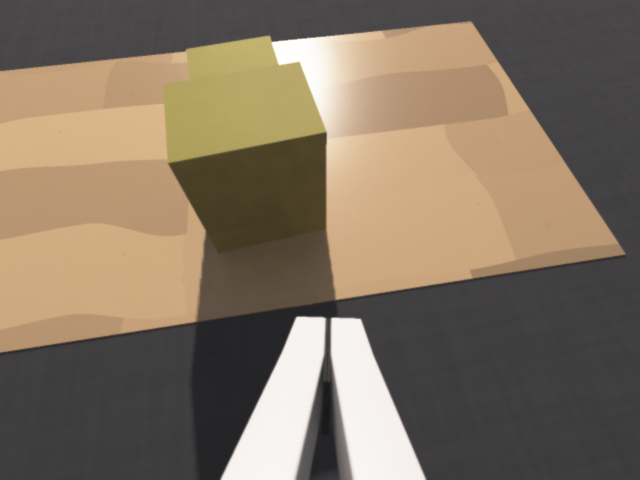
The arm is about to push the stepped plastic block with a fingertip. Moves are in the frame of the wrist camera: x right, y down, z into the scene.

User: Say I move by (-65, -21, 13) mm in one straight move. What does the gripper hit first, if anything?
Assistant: Nothing

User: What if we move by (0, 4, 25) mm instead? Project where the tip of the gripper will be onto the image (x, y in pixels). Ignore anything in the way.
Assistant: (326, 332)

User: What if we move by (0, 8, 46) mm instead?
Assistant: (325, 330)

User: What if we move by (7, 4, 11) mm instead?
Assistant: (347, 345)
